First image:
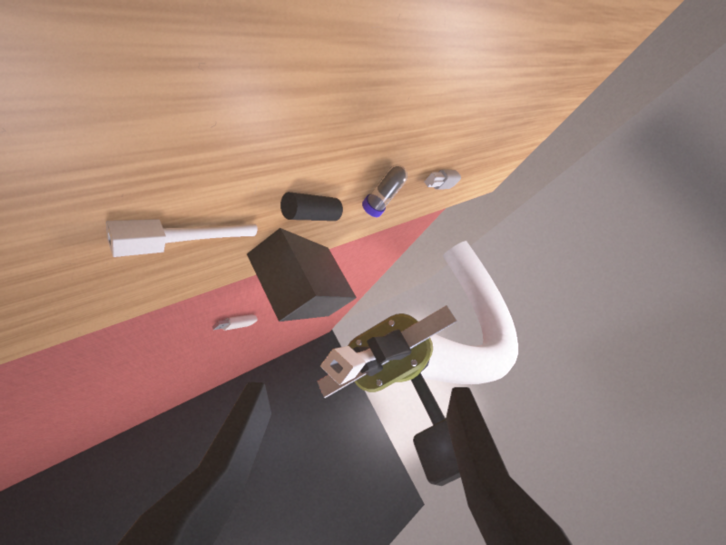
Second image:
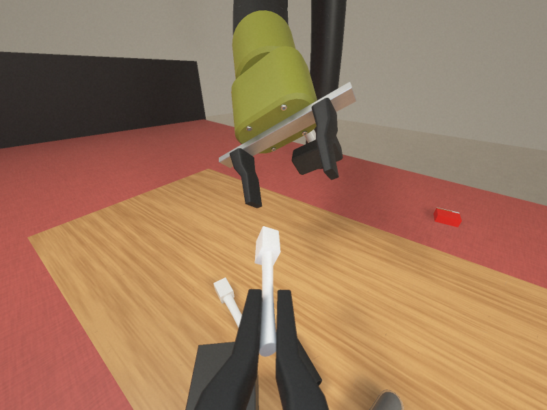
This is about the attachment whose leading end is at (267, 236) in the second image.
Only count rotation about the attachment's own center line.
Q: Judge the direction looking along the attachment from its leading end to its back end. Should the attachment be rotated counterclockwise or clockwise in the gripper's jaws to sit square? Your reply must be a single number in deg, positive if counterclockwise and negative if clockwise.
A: -22

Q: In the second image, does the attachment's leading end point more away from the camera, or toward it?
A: Away

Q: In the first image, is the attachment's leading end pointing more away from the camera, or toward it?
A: Toward
